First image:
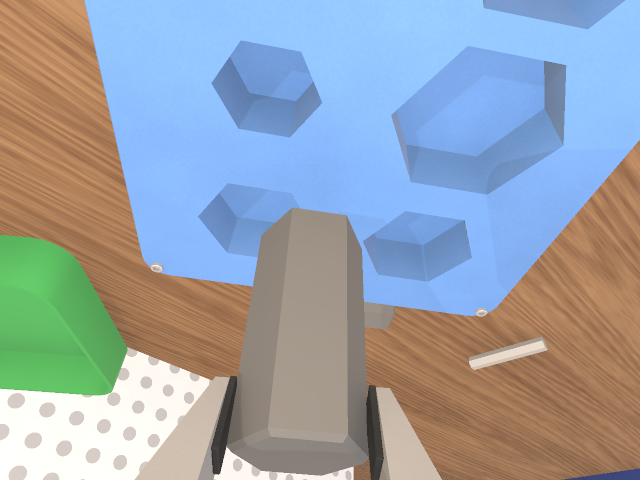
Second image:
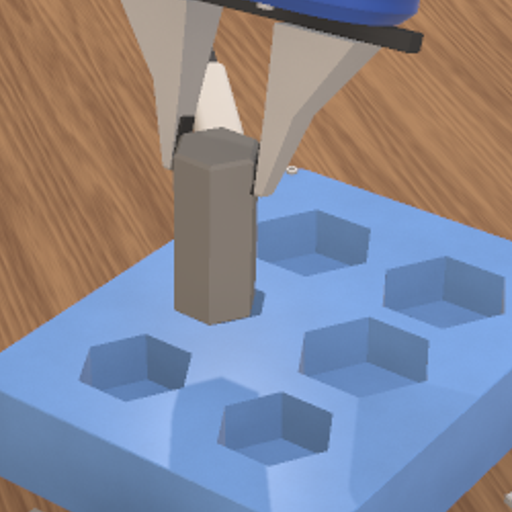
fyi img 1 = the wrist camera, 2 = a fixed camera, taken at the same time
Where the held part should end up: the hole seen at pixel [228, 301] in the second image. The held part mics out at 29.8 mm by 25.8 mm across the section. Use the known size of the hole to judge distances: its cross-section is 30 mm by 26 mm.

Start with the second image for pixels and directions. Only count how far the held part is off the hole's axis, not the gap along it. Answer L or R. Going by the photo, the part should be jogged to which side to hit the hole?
R

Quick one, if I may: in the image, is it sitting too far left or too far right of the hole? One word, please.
left

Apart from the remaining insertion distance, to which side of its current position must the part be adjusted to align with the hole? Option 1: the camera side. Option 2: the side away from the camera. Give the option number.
2

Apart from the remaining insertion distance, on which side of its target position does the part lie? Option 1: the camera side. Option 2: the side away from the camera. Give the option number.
1

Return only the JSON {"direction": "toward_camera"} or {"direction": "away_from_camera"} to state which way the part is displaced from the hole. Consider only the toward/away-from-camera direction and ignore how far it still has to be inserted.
{"direction": "toward_camera"}
